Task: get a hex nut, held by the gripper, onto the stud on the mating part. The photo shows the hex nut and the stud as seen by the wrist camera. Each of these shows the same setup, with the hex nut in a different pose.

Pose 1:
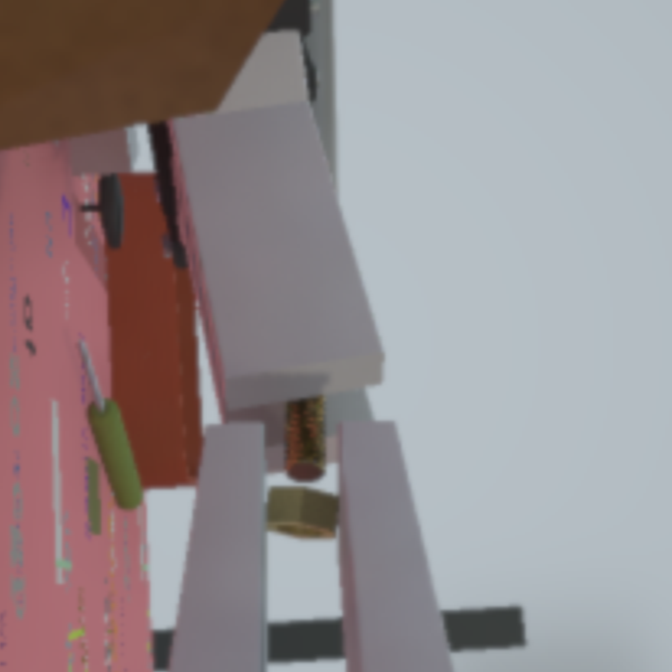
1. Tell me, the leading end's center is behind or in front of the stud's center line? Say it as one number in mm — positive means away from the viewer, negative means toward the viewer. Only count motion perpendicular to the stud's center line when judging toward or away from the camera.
-3.8
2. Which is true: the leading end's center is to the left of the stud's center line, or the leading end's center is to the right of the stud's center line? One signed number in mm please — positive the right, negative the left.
0.0
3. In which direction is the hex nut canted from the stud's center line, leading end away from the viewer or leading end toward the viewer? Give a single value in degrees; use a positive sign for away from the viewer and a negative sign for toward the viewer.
-18
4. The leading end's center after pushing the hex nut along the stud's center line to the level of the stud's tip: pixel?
[304, 459]
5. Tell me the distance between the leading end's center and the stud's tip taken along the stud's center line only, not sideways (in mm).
5.8

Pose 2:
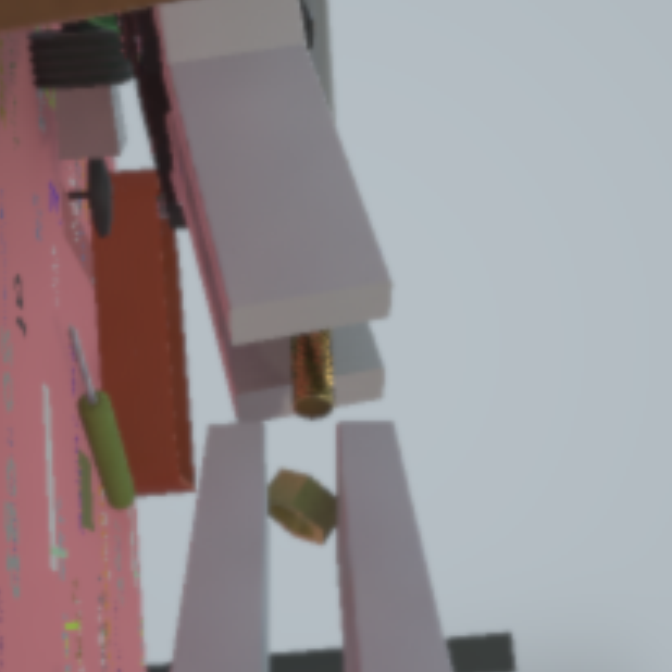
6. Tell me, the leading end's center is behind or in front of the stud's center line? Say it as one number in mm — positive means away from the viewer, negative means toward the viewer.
5.5
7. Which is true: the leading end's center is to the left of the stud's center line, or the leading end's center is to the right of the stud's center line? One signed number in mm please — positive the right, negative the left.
-0.6
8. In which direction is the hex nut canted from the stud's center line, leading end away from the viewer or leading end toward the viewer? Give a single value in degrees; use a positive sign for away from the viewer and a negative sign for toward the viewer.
-9
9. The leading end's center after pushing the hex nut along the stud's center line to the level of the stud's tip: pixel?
[309, 431]
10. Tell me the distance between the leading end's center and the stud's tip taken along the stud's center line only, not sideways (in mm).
10.0

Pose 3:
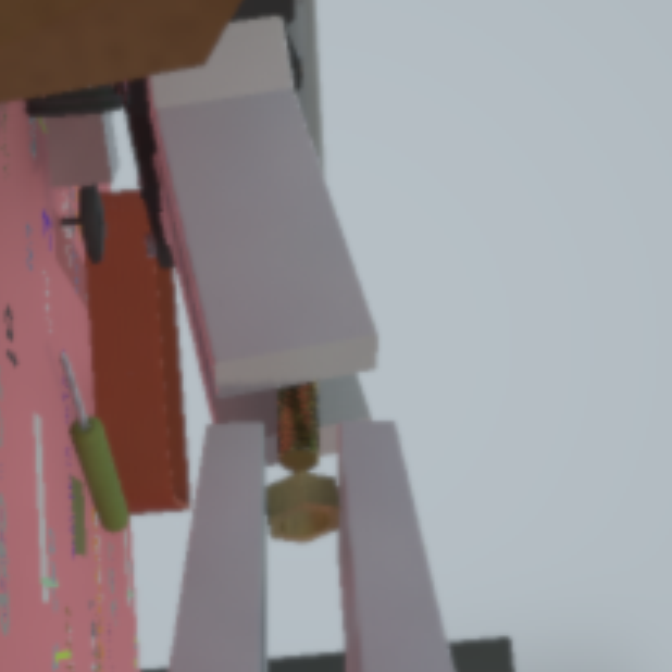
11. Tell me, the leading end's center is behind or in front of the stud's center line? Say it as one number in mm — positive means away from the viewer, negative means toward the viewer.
1.5
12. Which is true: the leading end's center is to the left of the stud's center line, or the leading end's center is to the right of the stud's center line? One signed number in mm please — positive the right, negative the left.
-0.1
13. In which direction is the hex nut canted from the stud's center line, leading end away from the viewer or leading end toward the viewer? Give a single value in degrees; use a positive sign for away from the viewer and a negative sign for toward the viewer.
-2
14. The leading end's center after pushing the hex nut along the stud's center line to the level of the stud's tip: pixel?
[298, 468]
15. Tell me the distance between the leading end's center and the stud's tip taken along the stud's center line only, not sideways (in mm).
3.8

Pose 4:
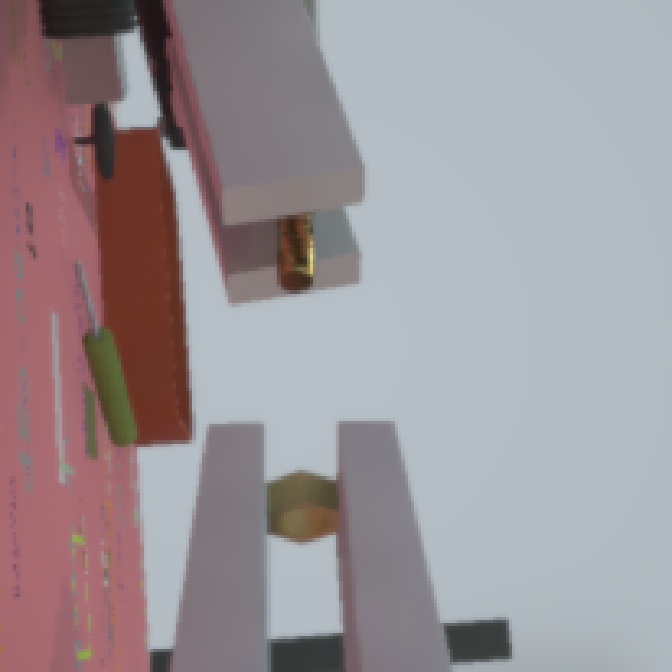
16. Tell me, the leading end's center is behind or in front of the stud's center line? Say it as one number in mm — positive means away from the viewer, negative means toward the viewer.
0.0
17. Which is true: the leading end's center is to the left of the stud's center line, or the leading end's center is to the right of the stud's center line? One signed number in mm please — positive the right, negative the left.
0.0
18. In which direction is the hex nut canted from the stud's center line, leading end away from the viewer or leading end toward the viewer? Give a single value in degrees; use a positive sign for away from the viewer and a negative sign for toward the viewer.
0
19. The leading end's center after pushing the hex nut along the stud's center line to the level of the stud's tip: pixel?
[296, 281]
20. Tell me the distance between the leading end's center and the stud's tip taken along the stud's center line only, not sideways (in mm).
38.6
